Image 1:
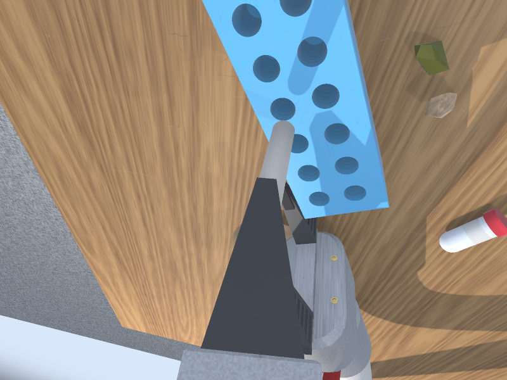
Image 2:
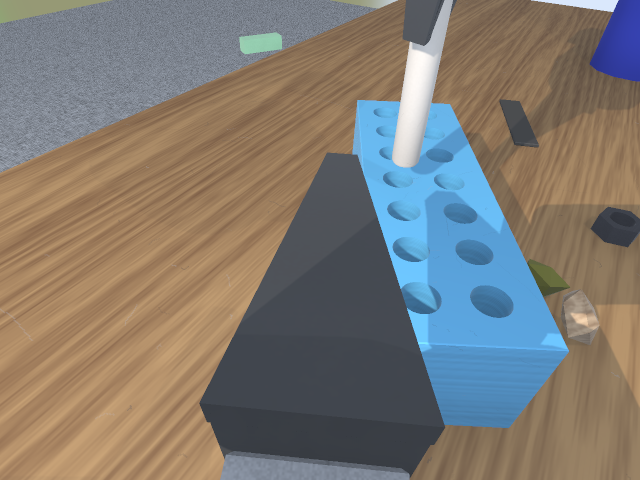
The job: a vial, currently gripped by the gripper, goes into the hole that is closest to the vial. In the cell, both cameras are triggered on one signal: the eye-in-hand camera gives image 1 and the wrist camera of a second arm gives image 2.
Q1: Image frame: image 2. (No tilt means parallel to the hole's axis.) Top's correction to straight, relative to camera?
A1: 2° away from the camera.

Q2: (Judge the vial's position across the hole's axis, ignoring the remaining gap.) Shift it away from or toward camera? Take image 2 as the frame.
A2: Away

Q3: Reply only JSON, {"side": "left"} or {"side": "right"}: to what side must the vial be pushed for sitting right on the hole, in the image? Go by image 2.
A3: {"side": "left"}

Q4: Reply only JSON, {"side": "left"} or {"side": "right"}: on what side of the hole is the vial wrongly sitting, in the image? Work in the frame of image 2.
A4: {"side": "right"}

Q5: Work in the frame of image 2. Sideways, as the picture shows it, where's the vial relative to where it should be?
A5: Too far right
